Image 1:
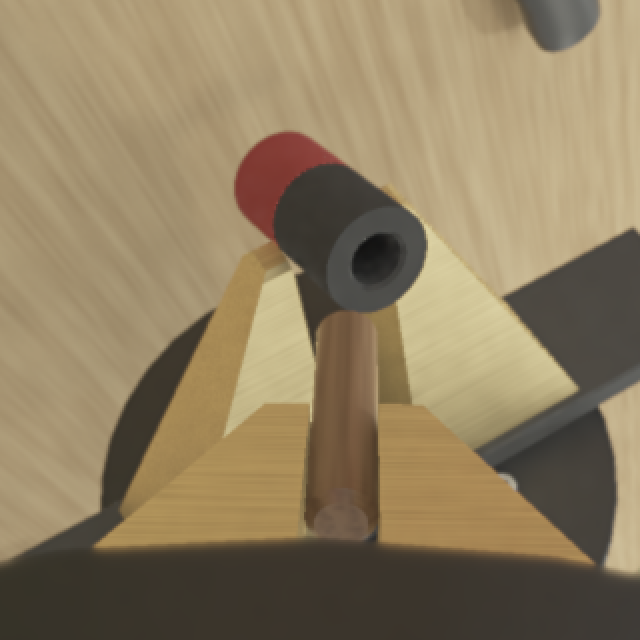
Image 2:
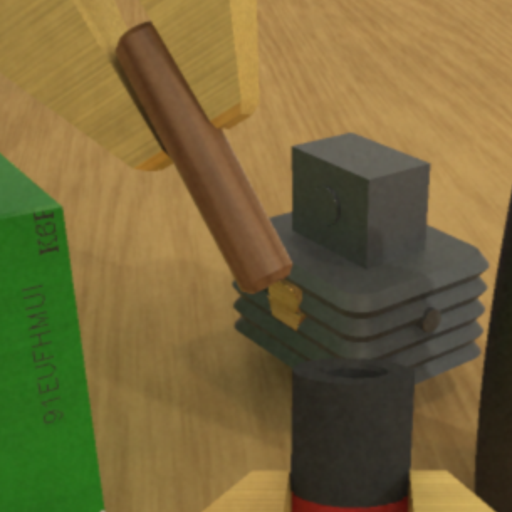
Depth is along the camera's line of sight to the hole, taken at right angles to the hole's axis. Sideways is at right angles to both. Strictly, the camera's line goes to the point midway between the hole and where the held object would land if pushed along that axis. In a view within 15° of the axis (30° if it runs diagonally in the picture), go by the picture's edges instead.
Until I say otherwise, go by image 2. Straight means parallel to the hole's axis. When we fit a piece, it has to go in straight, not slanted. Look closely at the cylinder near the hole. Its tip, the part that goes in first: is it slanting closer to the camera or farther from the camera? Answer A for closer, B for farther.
A
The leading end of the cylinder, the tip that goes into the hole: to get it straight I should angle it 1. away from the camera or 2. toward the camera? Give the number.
1
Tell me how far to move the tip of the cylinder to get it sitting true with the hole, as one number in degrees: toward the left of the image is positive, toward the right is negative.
29°
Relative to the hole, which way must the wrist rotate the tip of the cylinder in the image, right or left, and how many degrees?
Left, 29 degrees
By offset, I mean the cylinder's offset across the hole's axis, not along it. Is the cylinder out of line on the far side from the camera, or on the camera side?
On the far side from the camera, 1.0 mm.
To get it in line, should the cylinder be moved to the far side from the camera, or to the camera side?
To the camera side, 1.0 mm.
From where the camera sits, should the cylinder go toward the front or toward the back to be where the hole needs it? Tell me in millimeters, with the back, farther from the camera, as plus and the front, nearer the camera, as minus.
-1.0 mm
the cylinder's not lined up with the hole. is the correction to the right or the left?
to the right
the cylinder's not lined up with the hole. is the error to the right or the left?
to the left
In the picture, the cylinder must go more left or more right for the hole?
More right
